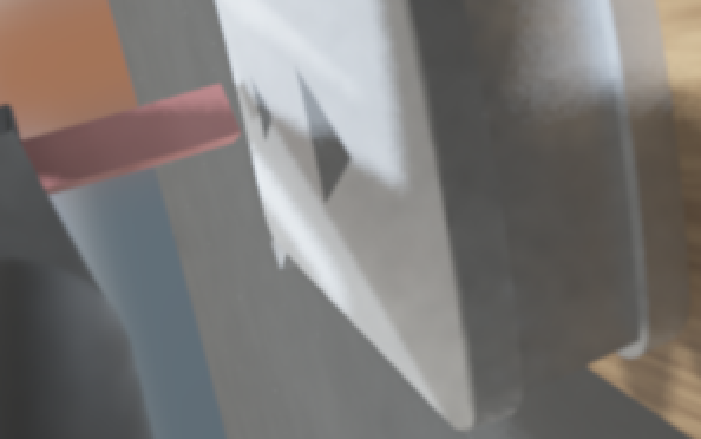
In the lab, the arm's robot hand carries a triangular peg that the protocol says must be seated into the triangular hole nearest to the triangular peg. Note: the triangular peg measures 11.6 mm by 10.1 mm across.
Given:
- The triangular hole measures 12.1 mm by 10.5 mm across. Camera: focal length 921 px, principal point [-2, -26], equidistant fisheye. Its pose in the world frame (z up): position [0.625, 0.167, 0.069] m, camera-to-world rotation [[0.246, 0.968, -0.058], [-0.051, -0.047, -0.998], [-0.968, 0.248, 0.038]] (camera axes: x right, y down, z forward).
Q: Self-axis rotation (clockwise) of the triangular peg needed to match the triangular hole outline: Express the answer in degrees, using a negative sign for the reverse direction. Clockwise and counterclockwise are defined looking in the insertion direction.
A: -12
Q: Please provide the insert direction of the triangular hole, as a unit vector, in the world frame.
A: [0.00, 0.00, -1.00]
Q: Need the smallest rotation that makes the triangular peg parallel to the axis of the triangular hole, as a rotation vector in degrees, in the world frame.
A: [0, -1, 0]
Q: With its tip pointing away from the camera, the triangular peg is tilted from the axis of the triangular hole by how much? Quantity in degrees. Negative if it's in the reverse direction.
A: 0
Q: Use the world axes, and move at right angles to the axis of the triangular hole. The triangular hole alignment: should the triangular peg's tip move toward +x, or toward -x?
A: -x
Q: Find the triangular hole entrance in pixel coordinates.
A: [262, 111]
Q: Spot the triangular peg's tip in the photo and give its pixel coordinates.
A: [231, 119]
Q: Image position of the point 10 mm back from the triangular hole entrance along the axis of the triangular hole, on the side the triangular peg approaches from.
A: [206, 127]
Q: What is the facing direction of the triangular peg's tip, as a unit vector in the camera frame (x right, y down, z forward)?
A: [0.96, -0.27, -0.04]
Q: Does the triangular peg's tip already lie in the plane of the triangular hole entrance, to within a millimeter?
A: No
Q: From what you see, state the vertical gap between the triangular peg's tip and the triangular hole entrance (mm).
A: 4.7
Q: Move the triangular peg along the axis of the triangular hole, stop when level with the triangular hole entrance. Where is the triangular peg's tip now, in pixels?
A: [257, 112]
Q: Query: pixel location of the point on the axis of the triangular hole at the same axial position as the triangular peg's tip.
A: [236, 119]
